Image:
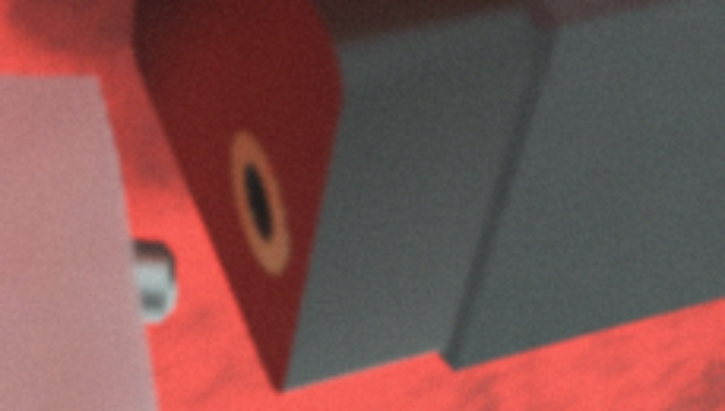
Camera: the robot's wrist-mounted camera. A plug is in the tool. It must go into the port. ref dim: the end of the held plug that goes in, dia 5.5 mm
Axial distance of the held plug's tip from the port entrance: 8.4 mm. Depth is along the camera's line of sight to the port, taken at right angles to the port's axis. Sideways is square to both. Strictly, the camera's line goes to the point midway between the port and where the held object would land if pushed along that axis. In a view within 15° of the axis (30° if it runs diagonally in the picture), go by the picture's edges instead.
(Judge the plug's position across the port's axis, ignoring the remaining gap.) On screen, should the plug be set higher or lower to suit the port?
higher
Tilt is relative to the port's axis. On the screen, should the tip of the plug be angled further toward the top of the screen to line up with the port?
Yes
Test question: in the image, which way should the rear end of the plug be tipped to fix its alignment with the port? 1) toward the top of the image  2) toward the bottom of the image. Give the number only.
2
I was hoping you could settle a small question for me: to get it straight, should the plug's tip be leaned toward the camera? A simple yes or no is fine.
No
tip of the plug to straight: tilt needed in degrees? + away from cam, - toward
+5°
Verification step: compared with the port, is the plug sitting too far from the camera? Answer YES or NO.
NO
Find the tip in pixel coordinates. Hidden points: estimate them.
(173, 282)
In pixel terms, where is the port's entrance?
(258, 202)
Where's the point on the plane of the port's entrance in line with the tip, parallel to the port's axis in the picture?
(284, 254)
